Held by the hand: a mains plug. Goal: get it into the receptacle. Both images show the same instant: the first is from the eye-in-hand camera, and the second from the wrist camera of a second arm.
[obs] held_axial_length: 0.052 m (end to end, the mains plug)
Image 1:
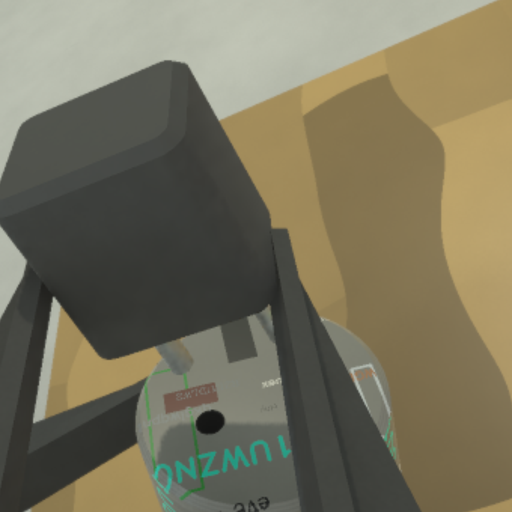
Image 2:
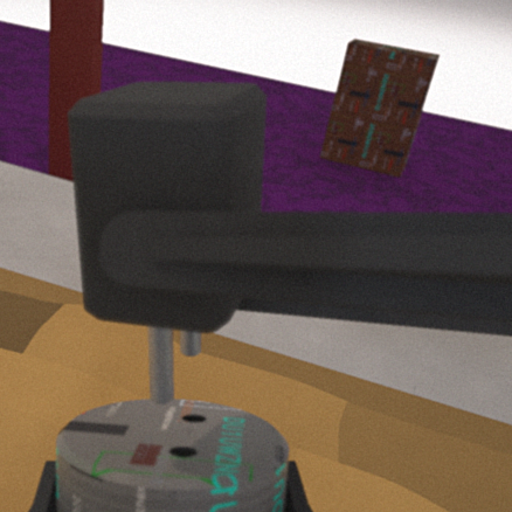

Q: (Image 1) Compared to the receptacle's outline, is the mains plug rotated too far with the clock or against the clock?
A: with
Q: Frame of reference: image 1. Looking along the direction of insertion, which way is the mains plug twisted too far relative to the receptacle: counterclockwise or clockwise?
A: clockwise
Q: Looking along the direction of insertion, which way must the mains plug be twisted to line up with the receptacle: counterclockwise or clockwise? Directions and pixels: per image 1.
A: counterclockwise
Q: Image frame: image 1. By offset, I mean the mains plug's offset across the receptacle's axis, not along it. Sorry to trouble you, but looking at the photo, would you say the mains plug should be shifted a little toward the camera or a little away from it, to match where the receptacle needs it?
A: toward
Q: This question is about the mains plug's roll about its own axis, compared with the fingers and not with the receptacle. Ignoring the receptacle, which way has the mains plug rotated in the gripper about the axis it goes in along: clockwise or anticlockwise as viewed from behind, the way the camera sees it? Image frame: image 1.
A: clockwise
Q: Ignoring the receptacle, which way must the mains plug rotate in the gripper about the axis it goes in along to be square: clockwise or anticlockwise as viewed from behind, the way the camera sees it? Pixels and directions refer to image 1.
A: anticlockwise
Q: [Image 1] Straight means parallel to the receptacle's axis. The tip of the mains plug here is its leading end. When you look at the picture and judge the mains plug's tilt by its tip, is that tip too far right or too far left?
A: The tip is too far right.
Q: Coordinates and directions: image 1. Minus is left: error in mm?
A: -2.5 mm
